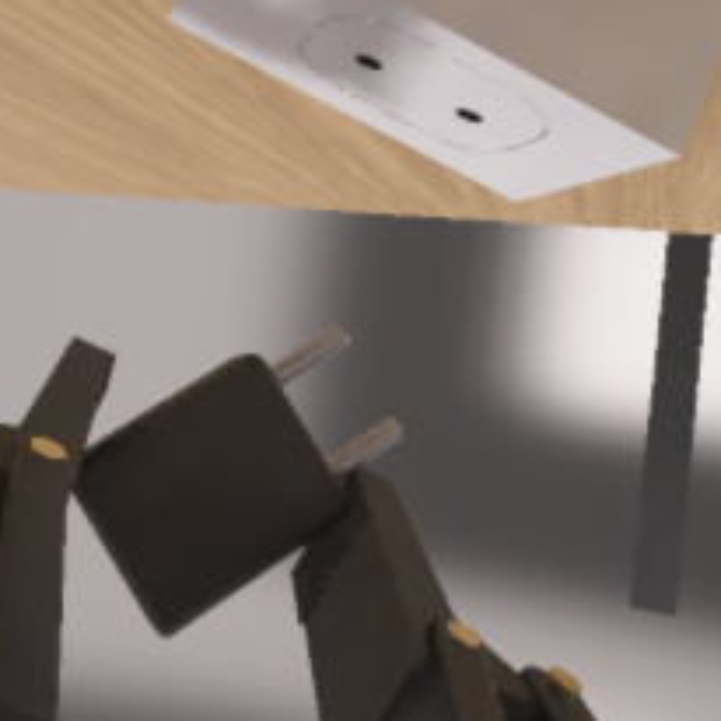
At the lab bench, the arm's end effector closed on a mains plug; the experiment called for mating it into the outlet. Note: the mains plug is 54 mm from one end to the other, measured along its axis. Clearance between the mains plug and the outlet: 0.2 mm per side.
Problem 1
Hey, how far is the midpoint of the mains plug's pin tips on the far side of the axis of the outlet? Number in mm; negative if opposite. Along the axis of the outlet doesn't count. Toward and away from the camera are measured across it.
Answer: +23.5
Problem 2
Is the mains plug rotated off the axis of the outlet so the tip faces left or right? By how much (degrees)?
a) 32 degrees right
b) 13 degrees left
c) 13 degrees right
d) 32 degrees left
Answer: a
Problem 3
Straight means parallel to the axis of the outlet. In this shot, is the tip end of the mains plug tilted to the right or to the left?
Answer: It's tilted to the right.
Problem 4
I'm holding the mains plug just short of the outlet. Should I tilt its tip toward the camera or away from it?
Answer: Toward the camera.
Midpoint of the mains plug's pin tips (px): [369, 380]
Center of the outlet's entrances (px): [419, 89]
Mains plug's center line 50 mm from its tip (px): [129, 536]
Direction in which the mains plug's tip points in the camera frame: [0.84, -0.50, 0.23]
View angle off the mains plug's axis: 72 degrees
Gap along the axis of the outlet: 44.2 mm
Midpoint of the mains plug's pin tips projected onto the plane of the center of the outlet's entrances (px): [464, 160]
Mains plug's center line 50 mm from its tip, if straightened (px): [255, 647]
